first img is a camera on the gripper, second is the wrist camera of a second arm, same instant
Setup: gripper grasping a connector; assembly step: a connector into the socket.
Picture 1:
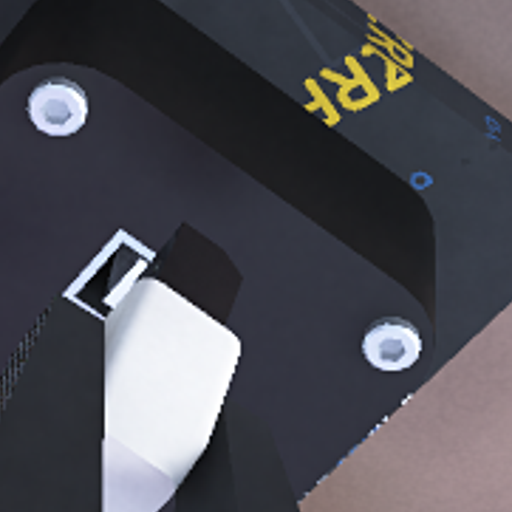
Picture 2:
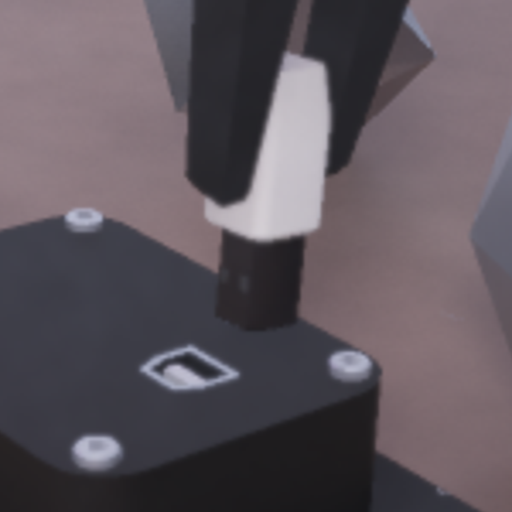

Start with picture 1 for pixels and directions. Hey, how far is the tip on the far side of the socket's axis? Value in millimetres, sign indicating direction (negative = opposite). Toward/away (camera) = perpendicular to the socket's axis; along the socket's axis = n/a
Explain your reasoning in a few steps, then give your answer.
Picture 1: tip at (193, 273), socket at (129, 290)
Picture 2: tip at (252, 319), socket at (186, 370)
Let g be the gap along the axis, d the offset away from picture 1's camera, and s the offset to the right in picture 1
s ≈ 5.4 mm
In picture 1 it looks -2.9 mm out along the axis: 0.55 g + 0.83 d - 0.02 s = -2.9
In picture 2 it looks 6.3 mm out along the axis: 0.89 g + 0.2 d - 0.4 s = 6.3
Solving: g = 12.1 mm, d = -11.4 mm
So: -11.4

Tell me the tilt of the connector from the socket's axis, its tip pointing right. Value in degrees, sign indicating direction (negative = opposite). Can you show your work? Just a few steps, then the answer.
Tip at (193, 273)
30 mm back along its center line: (107, 474)
If it were straight, that would be at (148, 484)
The difference has a component of 41.7 px left
At about 13.29 px/mm, that's 41.7 / 13.29 = 3.1 mm
Its tail end leans asin(3.1 / 30) = 6° that way, so its tip points right
So: 6

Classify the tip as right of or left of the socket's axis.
Right
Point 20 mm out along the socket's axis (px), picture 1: (97, 412)
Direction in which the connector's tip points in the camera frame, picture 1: [0.22, -0.46, 0.86]
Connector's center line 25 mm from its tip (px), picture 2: (270, 117)
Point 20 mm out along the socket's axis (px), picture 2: (190, 225)
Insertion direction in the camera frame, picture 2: [-0.05, 0.89, 0.45]
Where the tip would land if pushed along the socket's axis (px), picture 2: (248, 407)
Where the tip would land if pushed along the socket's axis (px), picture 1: (207, 206)

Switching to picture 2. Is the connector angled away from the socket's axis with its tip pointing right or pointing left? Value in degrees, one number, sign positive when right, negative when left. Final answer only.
-2

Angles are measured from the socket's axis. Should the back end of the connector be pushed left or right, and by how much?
Left, 2°
